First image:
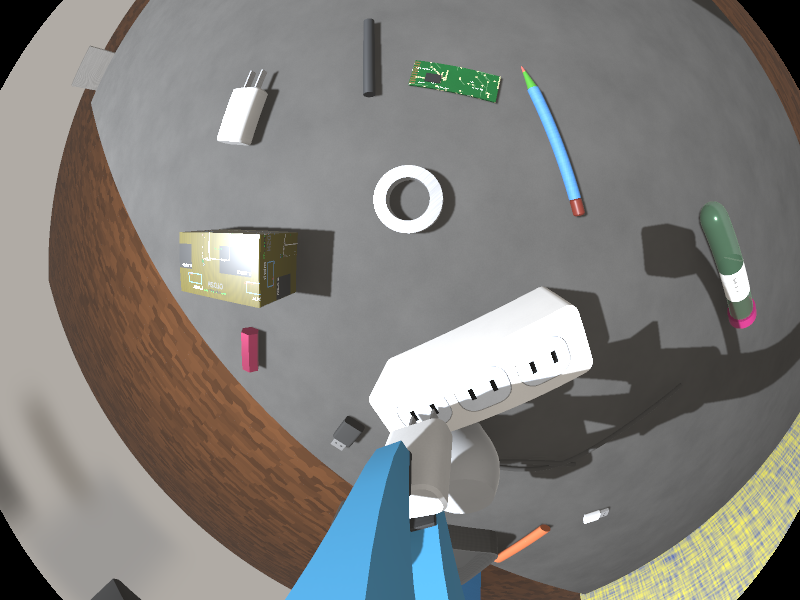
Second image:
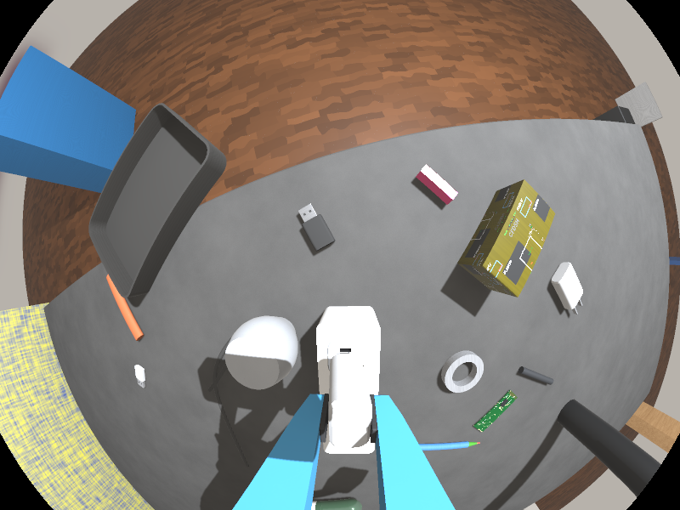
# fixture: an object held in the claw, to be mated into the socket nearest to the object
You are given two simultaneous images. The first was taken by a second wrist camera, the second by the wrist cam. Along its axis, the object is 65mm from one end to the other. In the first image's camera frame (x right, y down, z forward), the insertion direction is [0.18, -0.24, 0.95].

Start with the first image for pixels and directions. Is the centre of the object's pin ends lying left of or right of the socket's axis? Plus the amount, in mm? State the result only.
Right, 1 mm

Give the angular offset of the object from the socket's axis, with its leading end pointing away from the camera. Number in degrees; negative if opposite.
4

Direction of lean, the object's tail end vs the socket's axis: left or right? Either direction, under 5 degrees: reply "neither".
neither

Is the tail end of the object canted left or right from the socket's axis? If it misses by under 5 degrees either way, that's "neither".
neither
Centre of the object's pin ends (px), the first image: (424, 417)
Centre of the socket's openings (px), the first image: (424, 412)
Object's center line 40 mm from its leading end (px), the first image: (413, 464)
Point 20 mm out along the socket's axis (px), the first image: (419, 435)
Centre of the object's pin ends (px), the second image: (344, 361)
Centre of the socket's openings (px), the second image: (345, 358)
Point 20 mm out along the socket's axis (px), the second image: (344, 372)
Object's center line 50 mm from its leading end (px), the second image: (348, 407)
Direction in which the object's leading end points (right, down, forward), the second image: [-0.02, -0.04, 1.00]
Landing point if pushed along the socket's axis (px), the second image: (344, 358)
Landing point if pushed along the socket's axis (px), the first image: (425, 413)
